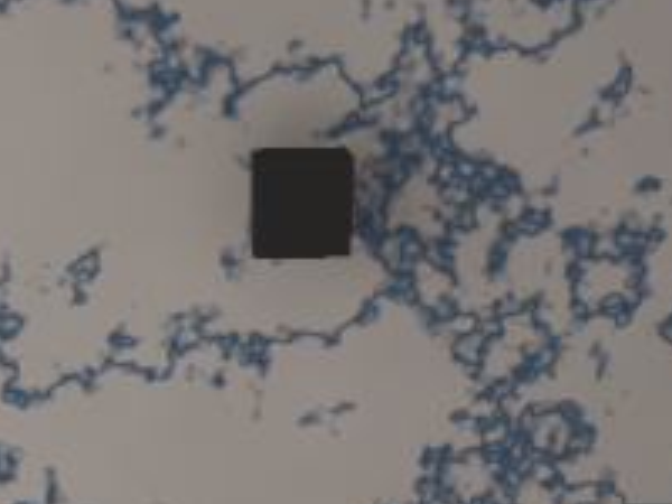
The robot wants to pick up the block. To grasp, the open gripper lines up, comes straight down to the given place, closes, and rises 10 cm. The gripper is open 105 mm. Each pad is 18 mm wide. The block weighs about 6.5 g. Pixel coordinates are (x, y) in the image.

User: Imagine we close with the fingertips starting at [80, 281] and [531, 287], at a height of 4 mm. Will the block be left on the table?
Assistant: Yes.
